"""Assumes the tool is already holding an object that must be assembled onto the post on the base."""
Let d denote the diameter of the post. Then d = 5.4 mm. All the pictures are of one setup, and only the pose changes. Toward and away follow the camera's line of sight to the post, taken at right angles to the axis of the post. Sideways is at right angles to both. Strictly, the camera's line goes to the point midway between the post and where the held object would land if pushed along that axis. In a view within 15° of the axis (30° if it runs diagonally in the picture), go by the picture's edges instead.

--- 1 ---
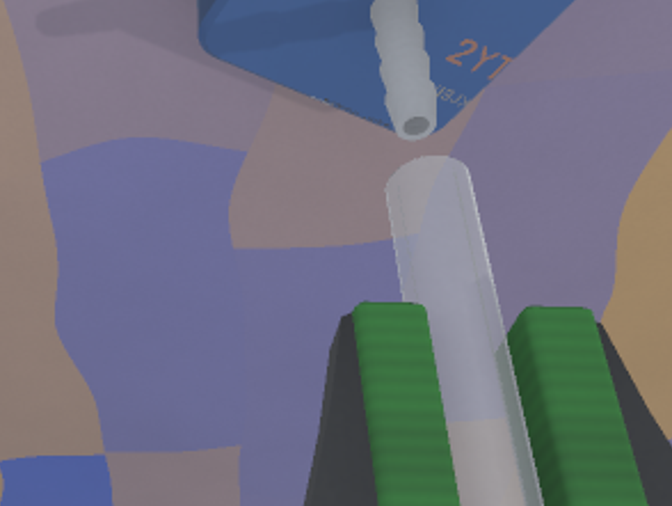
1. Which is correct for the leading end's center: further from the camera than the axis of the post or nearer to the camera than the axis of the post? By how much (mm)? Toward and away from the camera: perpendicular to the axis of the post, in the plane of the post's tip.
0 mm
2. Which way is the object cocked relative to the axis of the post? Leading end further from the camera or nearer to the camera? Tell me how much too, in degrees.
0°
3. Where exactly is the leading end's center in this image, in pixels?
(426, 182)
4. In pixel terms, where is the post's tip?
(416, 126)
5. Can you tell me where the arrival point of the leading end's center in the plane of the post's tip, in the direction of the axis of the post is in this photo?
(416, 126)

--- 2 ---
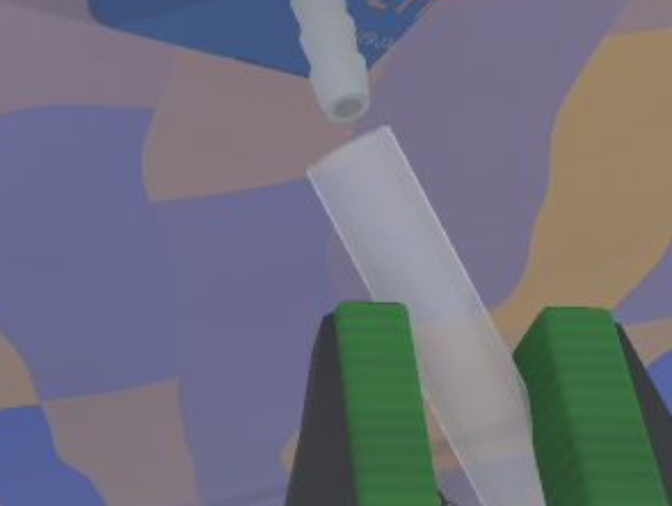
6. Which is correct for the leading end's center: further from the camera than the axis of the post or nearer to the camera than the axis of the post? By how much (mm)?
1 mm nearer
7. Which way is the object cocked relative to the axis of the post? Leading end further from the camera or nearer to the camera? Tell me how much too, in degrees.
29° nearer
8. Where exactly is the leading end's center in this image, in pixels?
(345, 147)
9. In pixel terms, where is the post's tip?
(347, 108)
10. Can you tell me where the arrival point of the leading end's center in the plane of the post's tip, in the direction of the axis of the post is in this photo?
(334, 106)

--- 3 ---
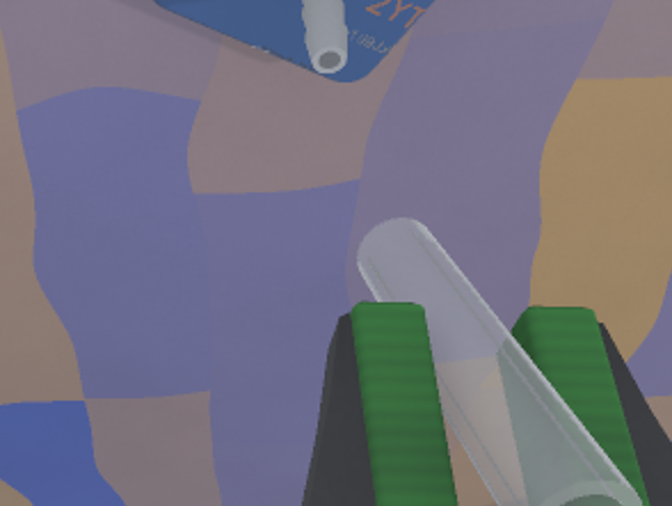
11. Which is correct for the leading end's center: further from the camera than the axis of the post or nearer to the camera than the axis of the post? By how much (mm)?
2 mm further
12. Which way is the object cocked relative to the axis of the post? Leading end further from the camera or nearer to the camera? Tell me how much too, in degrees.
24° further
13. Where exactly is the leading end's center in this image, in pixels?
(394, 252)
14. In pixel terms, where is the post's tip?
(329, 60)
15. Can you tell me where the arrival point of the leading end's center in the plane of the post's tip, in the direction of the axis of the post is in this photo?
(364, 63)

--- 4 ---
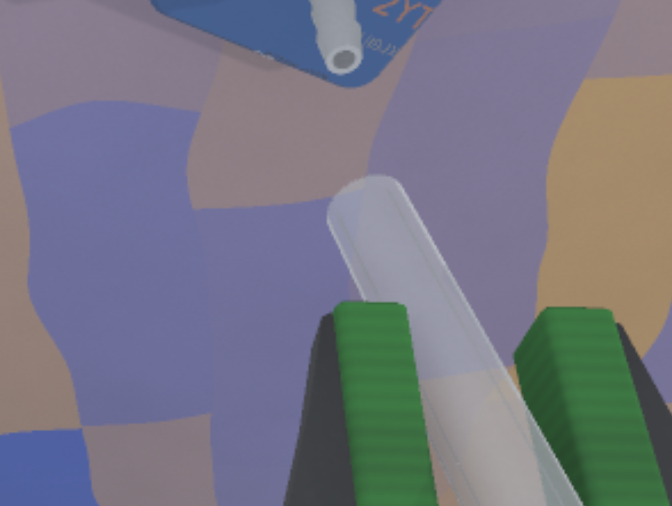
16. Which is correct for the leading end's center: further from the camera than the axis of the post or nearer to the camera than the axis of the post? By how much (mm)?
1 mm nearer
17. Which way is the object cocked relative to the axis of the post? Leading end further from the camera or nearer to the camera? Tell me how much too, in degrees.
3° further
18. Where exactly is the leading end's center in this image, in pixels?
(364, 205)
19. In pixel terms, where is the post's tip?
(344, 59)
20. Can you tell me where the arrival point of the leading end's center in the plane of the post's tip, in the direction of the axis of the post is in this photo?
(332, 53)

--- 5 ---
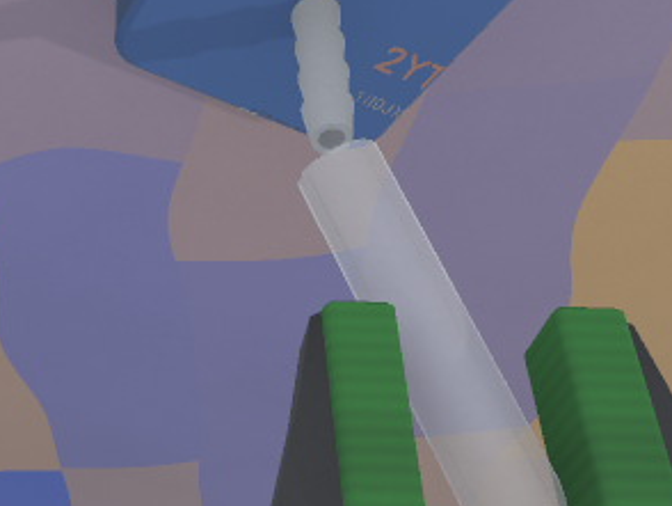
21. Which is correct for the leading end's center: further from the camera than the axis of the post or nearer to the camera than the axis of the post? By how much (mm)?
1 mm nearer
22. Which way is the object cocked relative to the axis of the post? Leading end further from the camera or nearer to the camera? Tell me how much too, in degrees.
20° nearer
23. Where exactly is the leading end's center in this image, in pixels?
(336, 163)
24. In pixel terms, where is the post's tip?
(331, 138)
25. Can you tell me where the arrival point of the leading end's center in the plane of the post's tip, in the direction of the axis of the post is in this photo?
(331, 130)

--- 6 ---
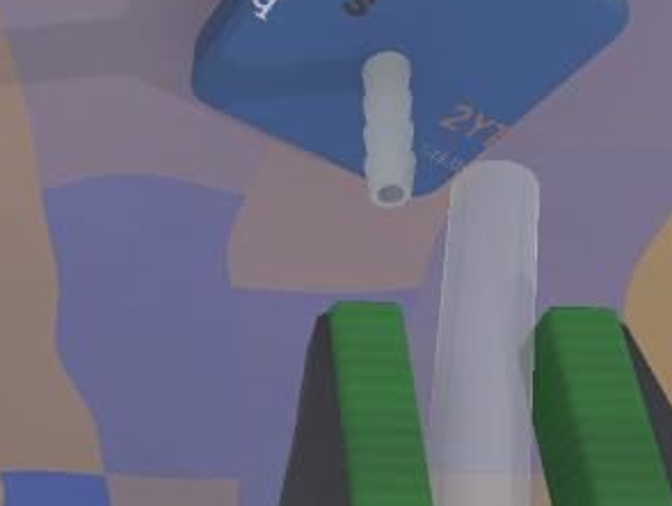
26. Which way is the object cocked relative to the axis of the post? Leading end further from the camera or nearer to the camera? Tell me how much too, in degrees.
2° further
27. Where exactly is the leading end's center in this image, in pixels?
(494, 187)
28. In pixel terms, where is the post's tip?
(390, 194)
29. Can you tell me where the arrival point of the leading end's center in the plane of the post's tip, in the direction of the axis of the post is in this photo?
(494, 183)

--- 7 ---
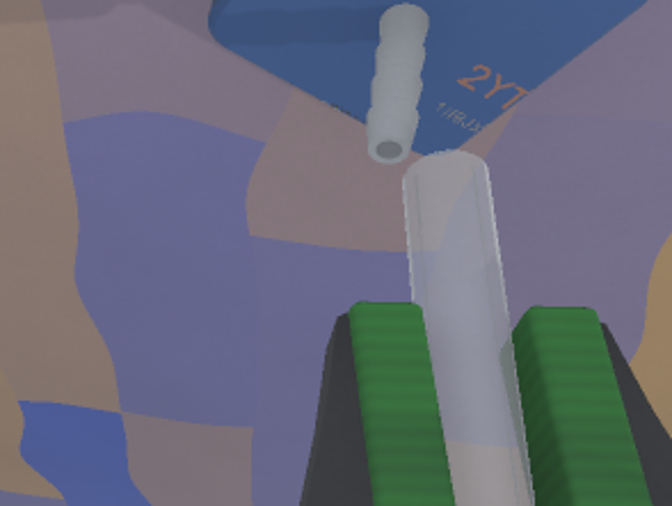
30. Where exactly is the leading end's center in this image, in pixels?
(444, 176)
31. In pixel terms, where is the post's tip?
(388, 150)
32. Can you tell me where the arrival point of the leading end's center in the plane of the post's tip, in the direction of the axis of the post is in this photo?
(446, 152)

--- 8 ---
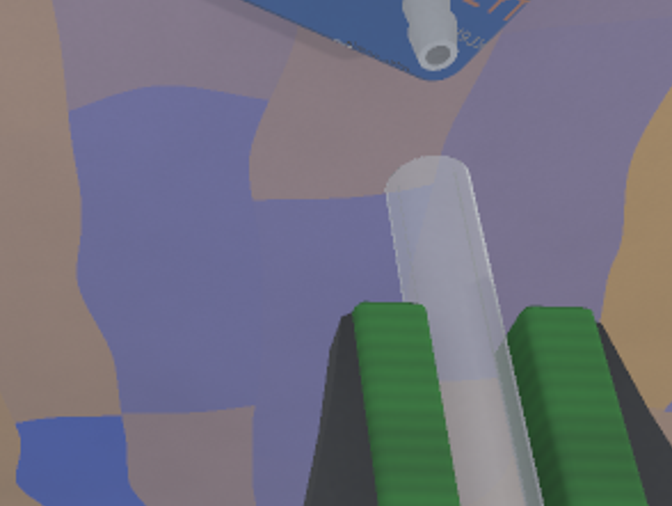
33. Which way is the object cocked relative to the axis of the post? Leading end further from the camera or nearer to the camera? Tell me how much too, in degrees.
0°
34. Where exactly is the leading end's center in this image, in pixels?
(426, 182)
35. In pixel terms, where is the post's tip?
(438, 55)
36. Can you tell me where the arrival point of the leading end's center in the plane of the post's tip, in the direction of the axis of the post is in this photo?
(403, 59)
